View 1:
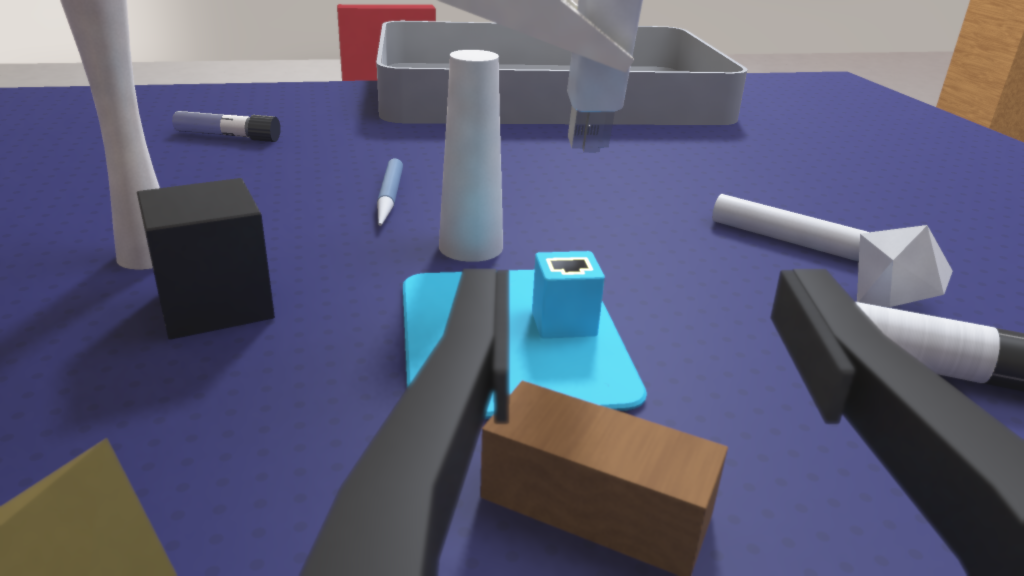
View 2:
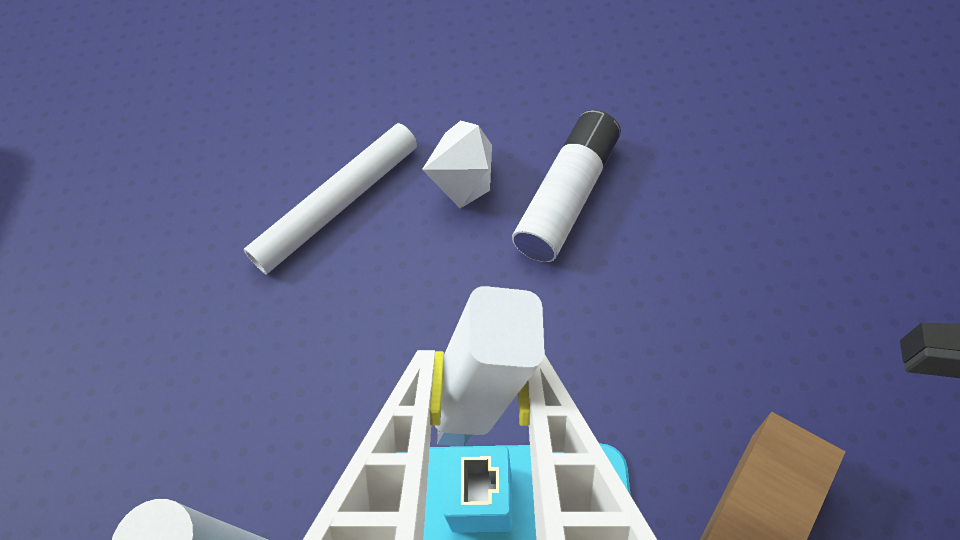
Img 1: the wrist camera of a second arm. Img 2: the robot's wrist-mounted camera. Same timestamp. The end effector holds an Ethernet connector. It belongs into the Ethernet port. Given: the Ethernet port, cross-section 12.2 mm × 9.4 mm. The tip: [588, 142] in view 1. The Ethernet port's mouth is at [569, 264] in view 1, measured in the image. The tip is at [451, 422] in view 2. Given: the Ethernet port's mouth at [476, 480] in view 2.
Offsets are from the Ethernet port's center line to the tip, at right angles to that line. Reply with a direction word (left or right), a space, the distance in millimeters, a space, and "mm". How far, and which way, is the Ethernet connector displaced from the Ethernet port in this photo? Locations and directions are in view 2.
left 2 mm
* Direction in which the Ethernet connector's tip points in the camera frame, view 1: [-0.06, 0.70, 0.71]
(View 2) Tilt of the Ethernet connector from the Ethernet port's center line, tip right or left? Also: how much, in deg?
Left, 15°
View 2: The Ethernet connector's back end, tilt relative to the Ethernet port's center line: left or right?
Right
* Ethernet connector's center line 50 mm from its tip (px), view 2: [498, 339]
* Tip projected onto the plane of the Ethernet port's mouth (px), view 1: [576, 259]
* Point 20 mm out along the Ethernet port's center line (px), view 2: [470, 460]
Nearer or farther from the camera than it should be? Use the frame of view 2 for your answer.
farther
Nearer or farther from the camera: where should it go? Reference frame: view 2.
nearer
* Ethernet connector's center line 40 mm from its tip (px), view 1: [607, 19]
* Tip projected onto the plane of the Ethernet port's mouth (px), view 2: [465, 469]
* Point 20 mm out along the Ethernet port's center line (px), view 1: [574, 208]
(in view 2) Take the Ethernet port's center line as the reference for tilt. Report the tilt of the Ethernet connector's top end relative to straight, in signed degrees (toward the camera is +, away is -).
+6°
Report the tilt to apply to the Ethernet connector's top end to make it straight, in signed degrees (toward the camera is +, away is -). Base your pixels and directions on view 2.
-6°
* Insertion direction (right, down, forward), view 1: [-0.04, 0.87, 0.49]
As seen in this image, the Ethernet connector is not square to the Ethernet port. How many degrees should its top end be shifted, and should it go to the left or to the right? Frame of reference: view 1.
3 degrees, to the left
